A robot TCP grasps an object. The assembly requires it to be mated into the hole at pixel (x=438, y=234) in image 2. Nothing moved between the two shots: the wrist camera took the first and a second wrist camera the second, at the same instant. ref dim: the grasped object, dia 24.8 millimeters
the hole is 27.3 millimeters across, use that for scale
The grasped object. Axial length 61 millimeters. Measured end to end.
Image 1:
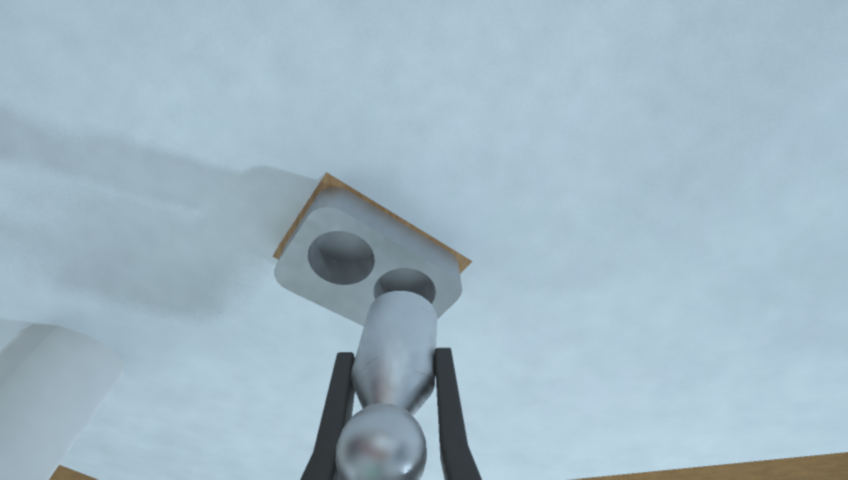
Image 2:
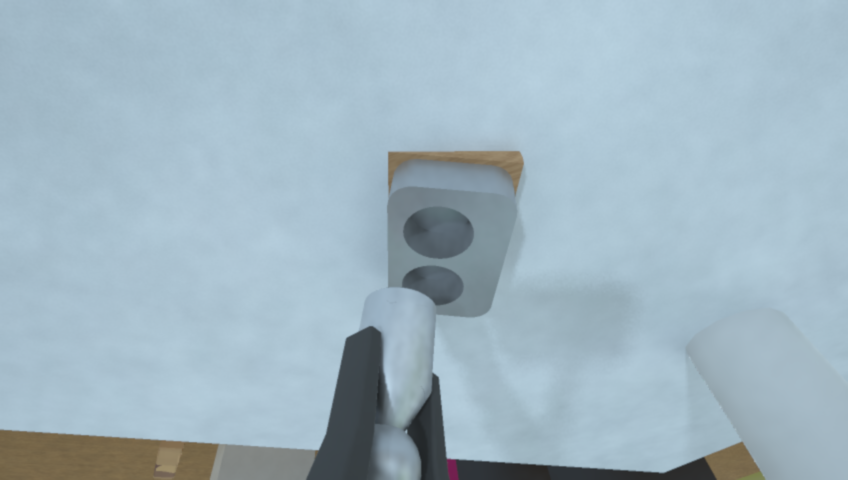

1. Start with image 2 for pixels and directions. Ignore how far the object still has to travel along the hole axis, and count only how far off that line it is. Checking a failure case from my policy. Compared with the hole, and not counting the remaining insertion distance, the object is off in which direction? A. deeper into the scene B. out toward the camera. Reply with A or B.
A
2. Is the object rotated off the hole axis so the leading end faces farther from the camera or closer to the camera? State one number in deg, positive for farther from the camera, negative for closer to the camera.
-6
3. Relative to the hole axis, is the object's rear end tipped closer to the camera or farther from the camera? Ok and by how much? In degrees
6 deg farther
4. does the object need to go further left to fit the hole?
no
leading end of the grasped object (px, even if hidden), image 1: [402, 318]
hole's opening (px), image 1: [404, 292]
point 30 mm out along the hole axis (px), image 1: [403, 345]
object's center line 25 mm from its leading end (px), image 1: [393, 373]
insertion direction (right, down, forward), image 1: [-0.02, -0.54, 0.84]
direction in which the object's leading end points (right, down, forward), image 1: [0.05, -0.49, 0.87]
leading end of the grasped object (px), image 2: [400, 306]
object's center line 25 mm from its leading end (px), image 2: [391, 377]
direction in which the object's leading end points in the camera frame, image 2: [0.08, -0.75, 0.65]
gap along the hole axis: 29.6 mm
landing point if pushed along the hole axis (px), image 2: [408, 246]
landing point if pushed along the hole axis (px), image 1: [404, 267]
